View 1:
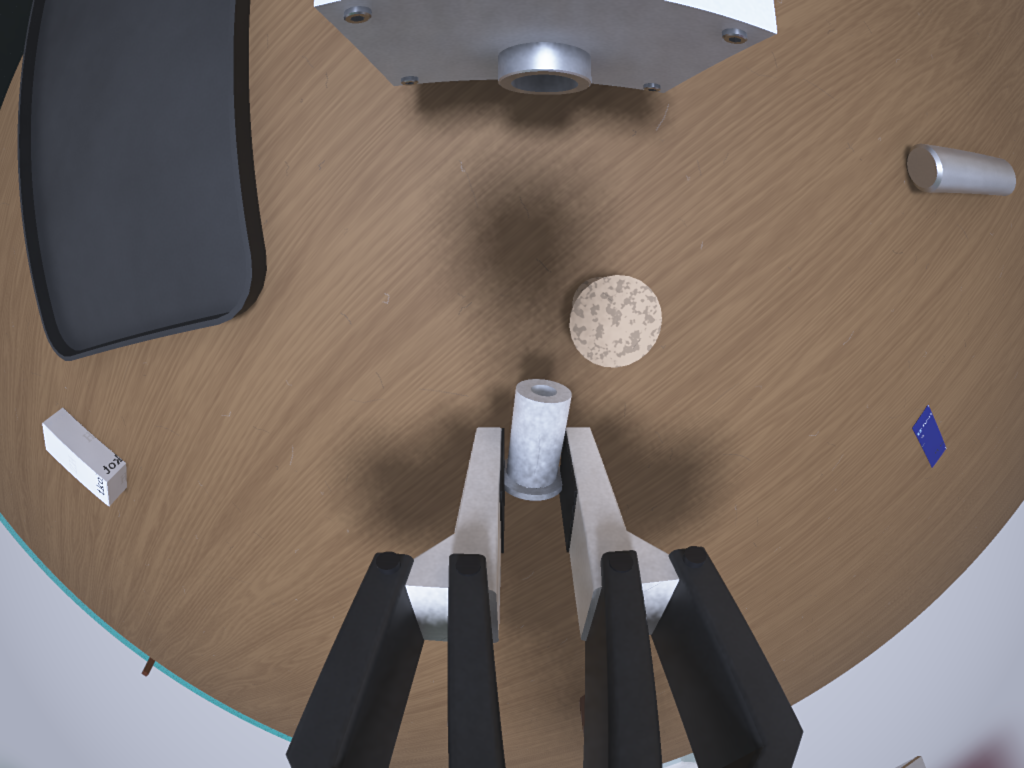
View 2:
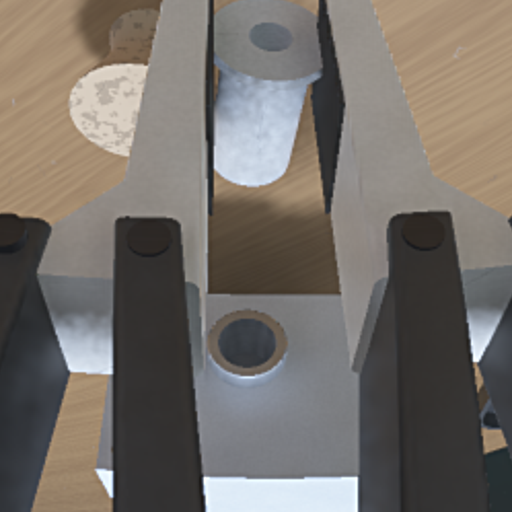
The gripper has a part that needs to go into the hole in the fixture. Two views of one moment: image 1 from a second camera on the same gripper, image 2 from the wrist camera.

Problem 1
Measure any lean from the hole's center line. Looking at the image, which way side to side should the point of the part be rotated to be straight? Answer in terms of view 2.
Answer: Right

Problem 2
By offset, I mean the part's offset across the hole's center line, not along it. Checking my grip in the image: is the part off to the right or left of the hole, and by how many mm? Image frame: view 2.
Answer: Left, 1.0 mm

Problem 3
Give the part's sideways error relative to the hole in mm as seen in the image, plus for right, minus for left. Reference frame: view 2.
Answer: -1.0 mm

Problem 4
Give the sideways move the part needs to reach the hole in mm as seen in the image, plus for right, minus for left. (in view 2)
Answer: +1.0 mm
